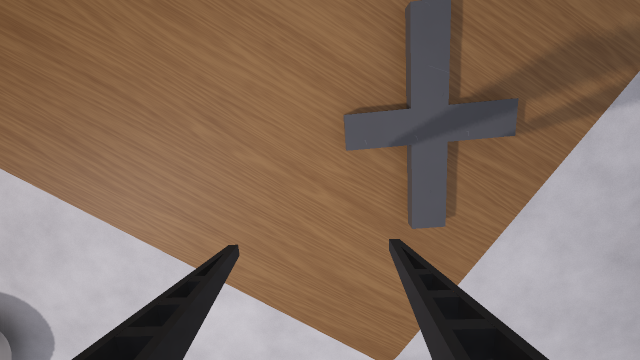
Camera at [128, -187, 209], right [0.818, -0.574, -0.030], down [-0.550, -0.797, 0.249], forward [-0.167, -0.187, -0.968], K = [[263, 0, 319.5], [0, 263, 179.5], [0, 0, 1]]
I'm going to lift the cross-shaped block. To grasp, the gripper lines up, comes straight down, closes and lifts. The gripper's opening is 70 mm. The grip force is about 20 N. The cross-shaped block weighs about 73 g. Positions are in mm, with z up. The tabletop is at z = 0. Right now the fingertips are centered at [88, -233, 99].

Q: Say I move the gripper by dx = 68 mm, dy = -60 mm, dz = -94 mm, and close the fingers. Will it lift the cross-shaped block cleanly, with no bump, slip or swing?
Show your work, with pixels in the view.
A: Open fingertips: [387, 204] and [475, 200]
Their height above the table: 6 mm
Way in: clear.
The fingers overlap it by 6 mm from their tips.
Width at the pads: 26 mm
Once gripped, the pads press on it head-on.
Weight: about 73 g
Center of mass: [426, 124], 62 mm horizontally from the middle of where it's gripped
The pads can hold that.
Answer: Yes.

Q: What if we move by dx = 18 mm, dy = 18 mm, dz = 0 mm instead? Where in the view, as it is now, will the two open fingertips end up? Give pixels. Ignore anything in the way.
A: [244, 198] and [402, 191]

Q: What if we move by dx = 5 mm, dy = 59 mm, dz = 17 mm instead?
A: [131, 145] and [325, 134]
